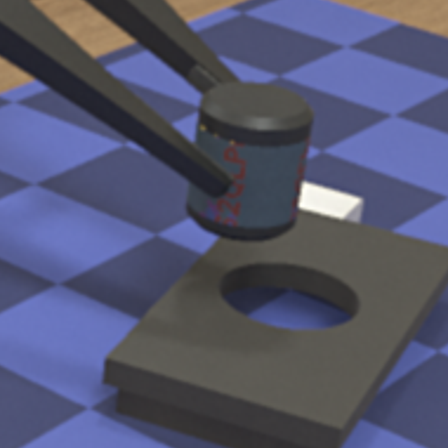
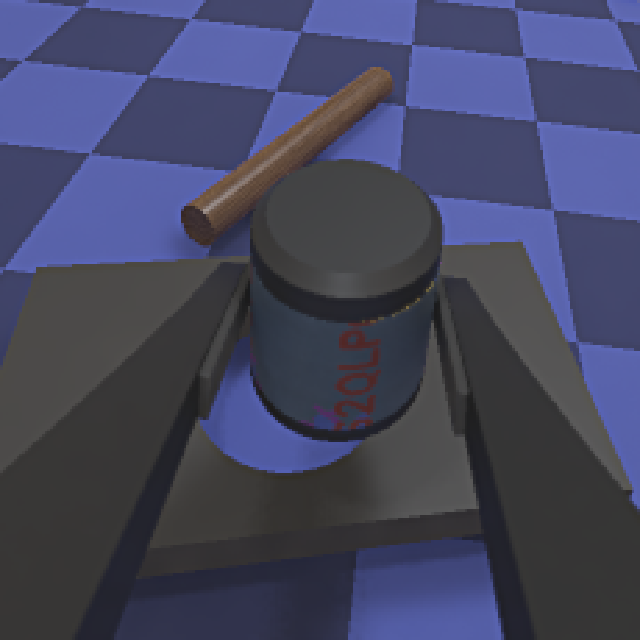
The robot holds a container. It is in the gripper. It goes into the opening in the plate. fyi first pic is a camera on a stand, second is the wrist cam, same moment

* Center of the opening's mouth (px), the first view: (289, 294)
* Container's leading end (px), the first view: (239, 220)
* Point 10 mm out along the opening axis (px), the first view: (295, 258)
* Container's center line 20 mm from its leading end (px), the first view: (251, 144)
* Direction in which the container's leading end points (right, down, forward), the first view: [-0.06, 0.86, 0.50]
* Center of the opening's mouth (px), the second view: (292, 375)
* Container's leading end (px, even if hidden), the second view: (337, 366)
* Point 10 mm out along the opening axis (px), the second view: (294, 336)
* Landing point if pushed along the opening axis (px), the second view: (330, 445)
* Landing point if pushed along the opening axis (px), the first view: (229, 289)
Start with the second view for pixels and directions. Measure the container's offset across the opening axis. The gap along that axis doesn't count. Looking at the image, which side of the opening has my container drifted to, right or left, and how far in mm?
Right, 7.4 mm
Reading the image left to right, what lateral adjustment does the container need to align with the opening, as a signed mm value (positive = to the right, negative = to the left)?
-7.4 mm
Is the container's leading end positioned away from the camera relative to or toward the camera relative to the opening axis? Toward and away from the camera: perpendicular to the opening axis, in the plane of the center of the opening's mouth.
Toward
